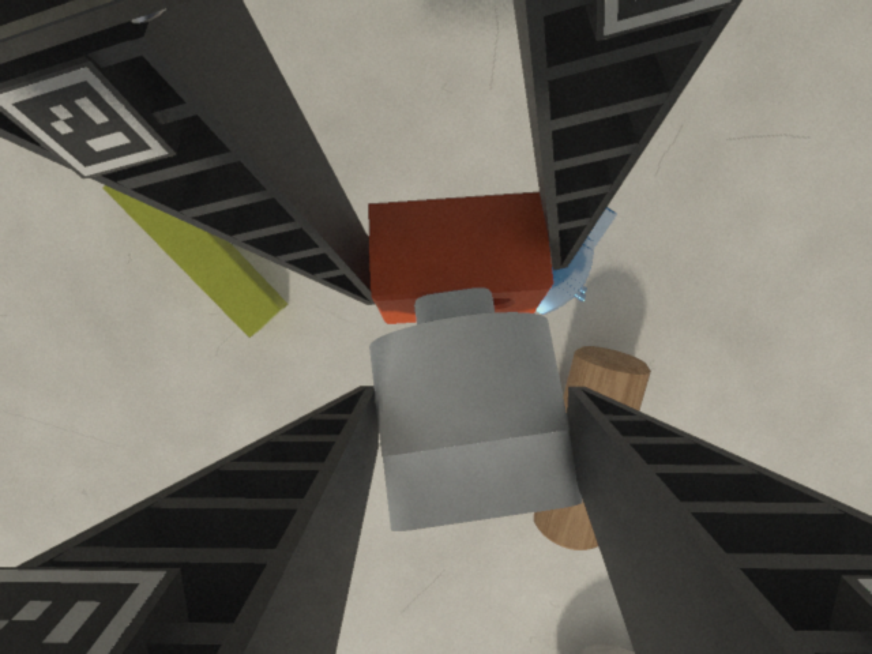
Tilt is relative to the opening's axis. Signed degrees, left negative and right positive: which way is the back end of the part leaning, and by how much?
+4.2°

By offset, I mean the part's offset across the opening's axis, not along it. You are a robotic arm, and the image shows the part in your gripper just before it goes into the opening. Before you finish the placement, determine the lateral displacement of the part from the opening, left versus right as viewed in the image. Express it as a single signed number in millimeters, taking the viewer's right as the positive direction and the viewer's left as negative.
-5 mm

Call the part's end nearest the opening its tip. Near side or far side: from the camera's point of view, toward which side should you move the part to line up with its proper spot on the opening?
Far side
